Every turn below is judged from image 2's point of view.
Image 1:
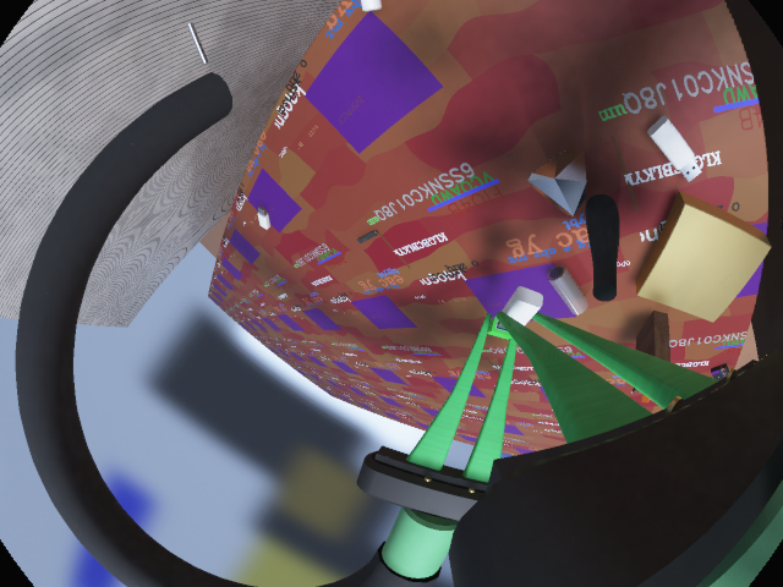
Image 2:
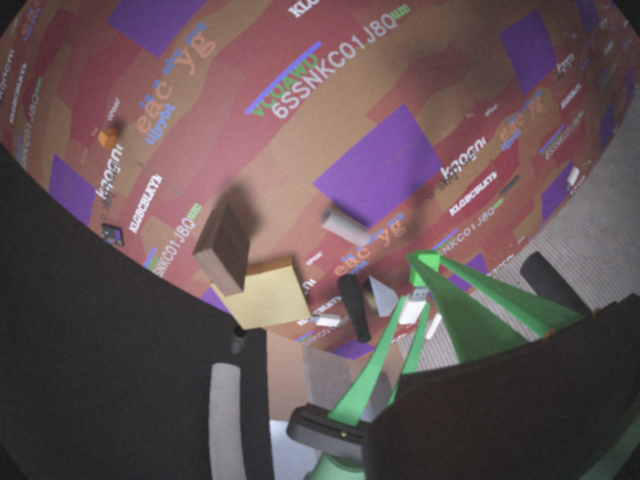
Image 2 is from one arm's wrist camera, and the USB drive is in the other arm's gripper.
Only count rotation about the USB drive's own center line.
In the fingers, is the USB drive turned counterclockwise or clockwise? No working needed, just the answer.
counterclockwise
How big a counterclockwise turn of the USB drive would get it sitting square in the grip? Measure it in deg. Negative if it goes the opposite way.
-24
